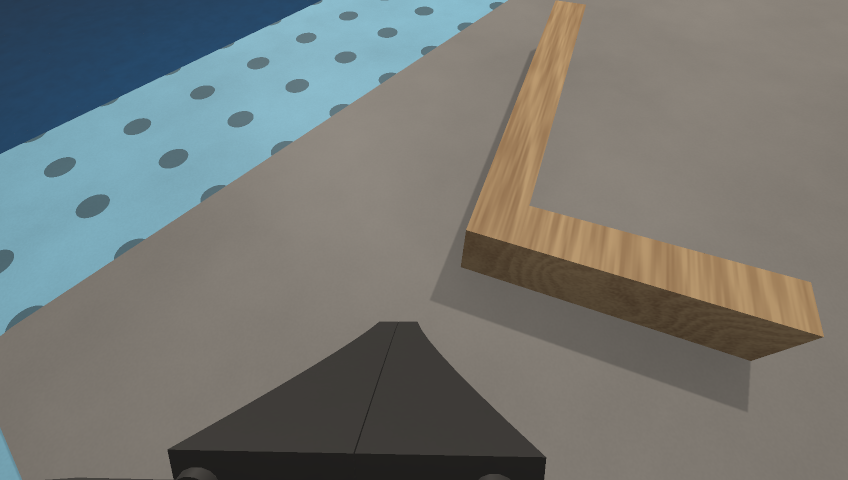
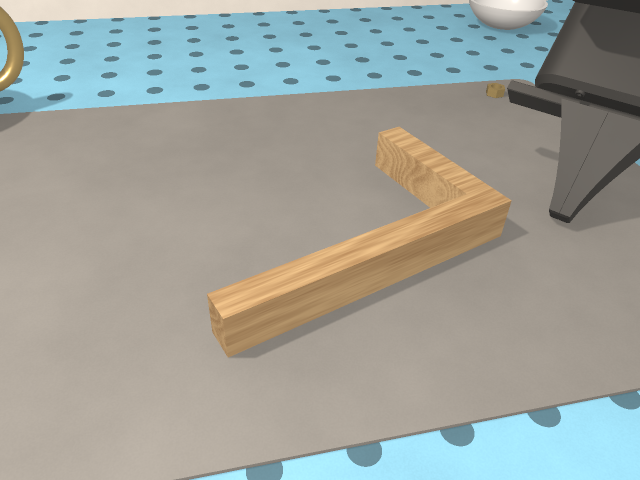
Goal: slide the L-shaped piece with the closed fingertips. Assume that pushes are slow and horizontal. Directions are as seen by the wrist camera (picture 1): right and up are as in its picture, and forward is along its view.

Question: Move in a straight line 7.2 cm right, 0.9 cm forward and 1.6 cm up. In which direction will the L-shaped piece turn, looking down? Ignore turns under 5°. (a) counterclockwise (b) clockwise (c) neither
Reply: a
